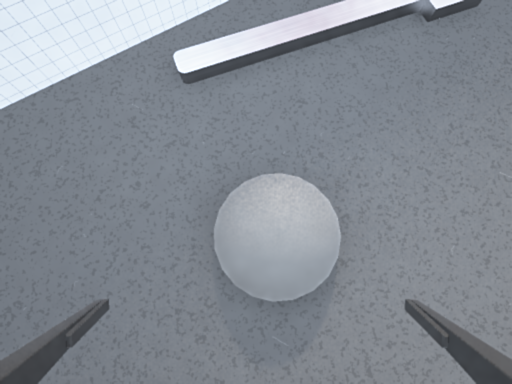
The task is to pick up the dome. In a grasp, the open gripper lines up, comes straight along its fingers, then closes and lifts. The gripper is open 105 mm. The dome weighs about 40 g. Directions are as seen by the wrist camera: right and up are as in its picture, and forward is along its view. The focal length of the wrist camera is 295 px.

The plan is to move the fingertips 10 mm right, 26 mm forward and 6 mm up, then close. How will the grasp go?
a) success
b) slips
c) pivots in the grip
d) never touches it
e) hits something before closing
b
